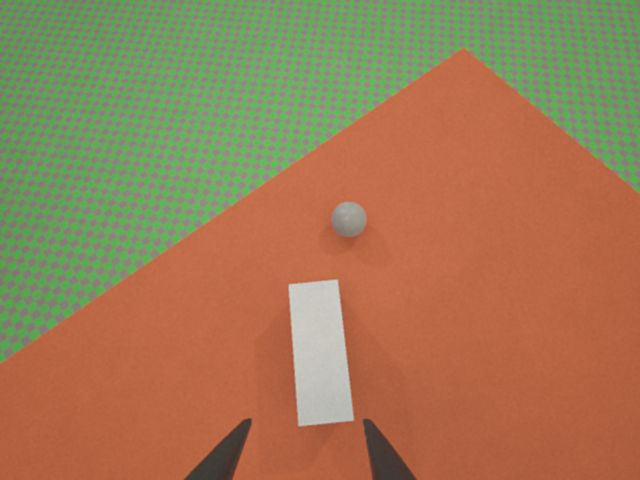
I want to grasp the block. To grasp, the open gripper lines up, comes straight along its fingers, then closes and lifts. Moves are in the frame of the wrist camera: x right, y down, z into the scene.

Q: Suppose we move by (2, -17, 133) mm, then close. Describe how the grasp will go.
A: It's held firmly, and lifts cleanly.

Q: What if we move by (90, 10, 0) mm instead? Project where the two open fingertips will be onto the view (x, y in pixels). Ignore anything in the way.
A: (453, 443) and (565, 444)

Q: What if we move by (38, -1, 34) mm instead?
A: (333, 385) and (423, 385)
